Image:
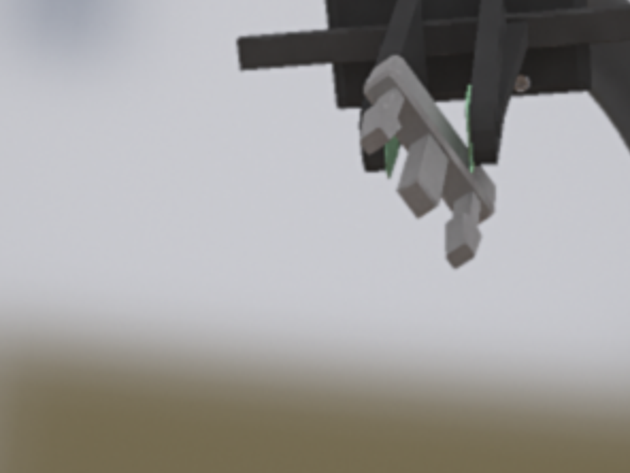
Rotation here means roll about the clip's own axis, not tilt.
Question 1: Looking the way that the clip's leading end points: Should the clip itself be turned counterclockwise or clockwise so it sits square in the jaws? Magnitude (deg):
31 deg counterclockwise
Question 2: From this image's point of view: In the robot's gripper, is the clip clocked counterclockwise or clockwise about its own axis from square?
Counterclockwise
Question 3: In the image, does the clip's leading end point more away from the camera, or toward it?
Toward
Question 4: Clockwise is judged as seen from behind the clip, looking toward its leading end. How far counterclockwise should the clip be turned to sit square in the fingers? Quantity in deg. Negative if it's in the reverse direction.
31
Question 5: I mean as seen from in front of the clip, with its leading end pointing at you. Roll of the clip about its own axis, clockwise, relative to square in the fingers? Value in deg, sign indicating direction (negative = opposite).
-31
